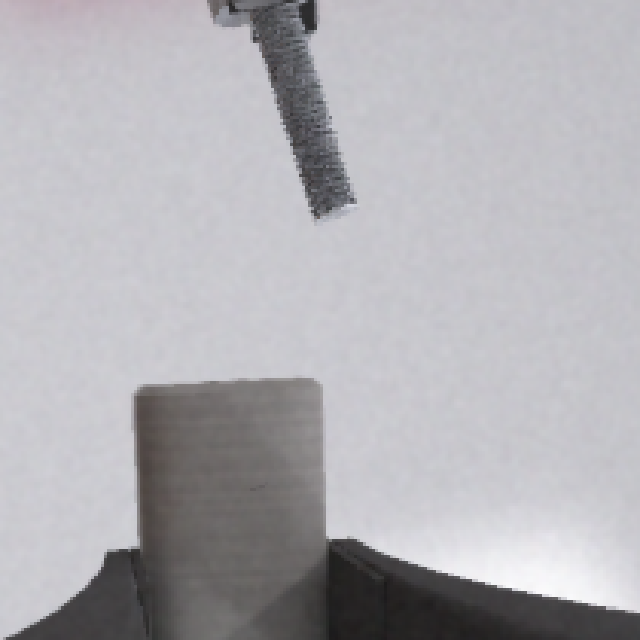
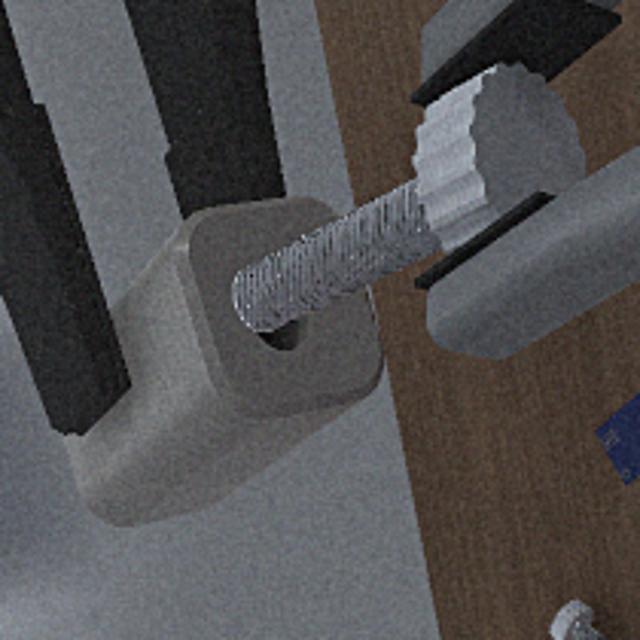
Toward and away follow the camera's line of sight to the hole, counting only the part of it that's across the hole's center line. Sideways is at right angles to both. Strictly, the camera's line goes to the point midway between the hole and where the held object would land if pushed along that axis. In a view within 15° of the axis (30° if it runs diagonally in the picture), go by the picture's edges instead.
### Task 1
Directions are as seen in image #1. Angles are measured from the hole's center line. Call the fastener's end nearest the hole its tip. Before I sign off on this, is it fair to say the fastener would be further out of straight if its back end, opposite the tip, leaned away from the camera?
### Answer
Yes

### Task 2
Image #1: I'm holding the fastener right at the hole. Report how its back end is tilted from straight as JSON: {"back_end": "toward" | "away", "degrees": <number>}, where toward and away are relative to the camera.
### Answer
{"back_end": "away", "degrees": 3}

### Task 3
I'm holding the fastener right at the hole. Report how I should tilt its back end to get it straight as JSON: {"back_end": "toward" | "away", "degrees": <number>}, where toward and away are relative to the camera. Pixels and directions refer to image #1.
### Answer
{"back_end": "toward", "degrees": 3}

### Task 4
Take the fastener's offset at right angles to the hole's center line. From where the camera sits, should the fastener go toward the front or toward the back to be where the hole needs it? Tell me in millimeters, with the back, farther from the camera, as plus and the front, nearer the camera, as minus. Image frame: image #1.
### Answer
-6 mm

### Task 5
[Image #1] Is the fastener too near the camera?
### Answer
No

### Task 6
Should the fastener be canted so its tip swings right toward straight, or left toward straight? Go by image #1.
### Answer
Left

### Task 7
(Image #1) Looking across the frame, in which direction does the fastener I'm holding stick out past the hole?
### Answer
To the right.

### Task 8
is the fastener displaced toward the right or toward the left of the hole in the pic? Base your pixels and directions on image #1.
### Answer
toward the right

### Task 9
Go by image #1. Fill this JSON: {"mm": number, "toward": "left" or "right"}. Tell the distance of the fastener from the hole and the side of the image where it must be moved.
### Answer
{"mm": 13, "toward": "left"}
